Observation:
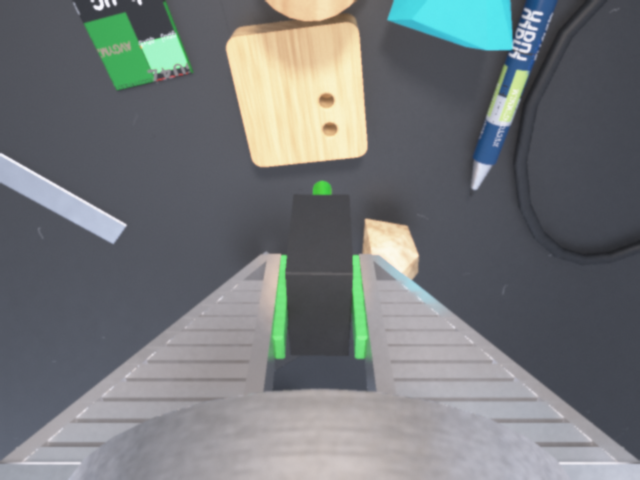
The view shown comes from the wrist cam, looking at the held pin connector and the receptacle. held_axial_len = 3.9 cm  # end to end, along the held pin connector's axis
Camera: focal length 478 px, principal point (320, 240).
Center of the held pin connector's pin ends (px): (322, 207)
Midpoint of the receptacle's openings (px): (328, 116)
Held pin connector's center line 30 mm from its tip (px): (320, 286)
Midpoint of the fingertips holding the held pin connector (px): (319, 264)
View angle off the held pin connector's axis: 35°
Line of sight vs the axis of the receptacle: 23°
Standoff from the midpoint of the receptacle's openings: 73.1 mm
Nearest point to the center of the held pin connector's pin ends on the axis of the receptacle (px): (328, 222)
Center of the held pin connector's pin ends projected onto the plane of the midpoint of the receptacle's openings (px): (324, 104)
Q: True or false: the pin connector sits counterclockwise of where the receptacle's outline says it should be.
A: False.
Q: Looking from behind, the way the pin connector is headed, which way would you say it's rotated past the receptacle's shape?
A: Clockwise.
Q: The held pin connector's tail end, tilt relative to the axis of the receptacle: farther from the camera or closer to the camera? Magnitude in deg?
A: Farther, 2°
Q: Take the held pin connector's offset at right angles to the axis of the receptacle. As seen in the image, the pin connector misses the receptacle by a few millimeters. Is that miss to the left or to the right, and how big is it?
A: To the left, 1.6 mm
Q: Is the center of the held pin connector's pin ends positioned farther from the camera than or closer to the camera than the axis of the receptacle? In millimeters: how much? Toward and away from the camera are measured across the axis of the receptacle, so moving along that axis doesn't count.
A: Closer, 5.0 mm
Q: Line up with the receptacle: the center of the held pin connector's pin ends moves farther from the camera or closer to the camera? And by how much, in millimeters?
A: Farther, 5.0 mm
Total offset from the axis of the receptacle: 5.2 mm
